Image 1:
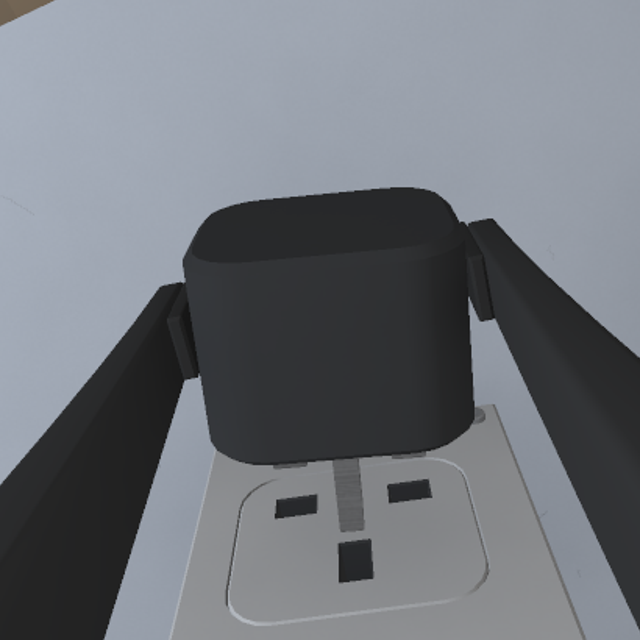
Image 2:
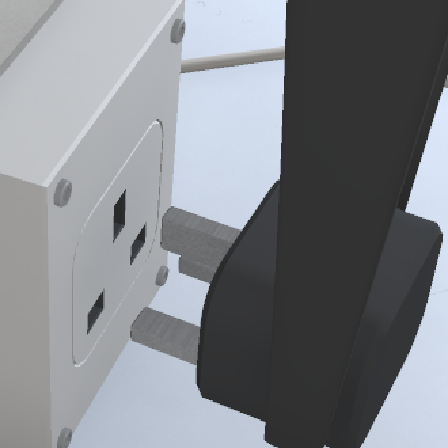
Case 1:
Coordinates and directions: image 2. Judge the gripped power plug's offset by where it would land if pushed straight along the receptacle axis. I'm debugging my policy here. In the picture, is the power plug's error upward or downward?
Upward

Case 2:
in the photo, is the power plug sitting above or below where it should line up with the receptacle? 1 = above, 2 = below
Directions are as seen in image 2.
1

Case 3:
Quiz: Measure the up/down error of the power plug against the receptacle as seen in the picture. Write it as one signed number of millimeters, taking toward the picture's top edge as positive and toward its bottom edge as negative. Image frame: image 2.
+0.6 mm

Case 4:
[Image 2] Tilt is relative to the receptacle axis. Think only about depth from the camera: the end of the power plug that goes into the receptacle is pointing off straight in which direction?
Away from the camera

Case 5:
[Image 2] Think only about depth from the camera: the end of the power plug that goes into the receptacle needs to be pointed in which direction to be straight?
Toward the camera

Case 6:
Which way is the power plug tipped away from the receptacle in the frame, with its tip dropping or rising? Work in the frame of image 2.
rising

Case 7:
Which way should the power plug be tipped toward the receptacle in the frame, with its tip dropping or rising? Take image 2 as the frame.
dropping

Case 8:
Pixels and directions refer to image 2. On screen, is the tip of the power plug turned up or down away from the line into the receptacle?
up

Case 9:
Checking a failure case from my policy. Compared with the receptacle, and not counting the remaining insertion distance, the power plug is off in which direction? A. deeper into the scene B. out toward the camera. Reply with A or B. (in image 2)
B
